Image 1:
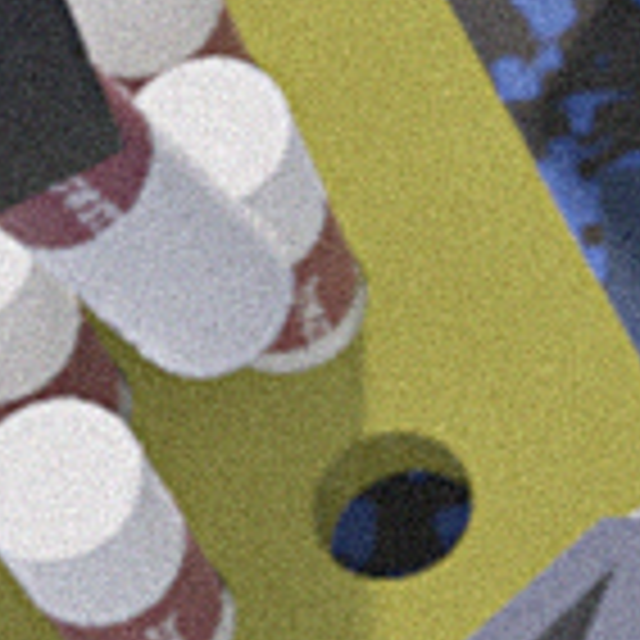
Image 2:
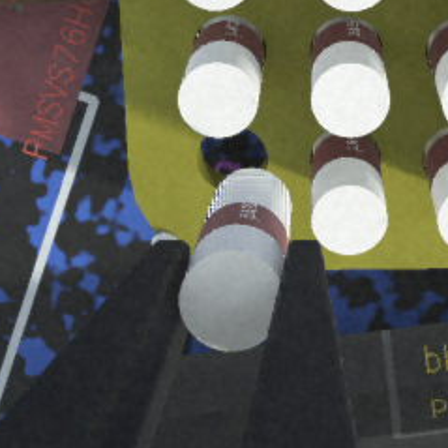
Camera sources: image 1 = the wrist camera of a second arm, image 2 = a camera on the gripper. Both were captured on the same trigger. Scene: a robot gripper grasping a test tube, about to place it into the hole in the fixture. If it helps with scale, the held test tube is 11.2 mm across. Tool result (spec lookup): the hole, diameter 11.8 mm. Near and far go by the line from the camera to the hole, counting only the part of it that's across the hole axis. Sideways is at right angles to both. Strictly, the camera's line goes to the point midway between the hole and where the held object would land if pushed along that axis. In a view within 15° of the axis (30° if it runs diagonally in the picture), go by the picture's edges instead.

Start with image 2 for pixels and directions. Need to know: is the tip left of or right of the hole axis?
Right

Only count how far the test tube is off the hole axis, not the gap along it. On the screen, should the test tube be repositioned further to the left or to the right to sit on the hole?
It should be repositioned further to the left.
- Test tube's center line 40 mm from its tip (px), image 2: (234, 288)
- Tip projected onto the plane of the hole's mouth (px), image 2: (260, 135)

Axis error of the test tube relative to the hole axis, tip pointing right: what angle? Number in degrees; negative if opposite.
1

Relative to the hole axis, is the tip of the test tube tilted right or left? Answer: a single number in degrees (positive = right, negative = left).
1

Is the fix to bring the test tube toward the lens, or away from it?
Away from the lens, 4.9 mm.

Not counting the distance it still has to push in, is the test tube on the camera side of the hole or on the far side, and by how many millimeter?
On the camera side, 4.9 mm.
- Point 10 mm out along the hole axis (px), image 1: (363, 446)
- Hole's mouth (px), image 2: (232, 159)
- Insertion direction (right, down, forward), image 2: [-0.07, -0.33, 0.94]
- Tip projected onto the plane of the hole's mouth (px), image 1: (312, 478)
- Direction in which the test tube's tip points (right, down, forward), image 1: [0.22, 0.27, 0.94]
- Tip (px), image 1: (217, 300)
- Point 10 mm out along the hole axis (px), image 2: (228, 182)
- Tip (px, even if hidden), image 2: (252, 205)
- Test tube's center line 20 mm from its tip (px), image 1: (82, 178)

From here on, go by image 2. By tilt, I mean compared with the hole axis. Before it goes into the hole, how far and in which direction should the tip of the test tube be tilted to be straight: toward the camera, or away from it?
11° toward the camera
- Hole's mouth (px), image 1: (392, 505)

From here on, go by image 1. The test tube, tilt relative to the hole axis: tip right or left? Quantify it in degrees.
Right, 11 degrees
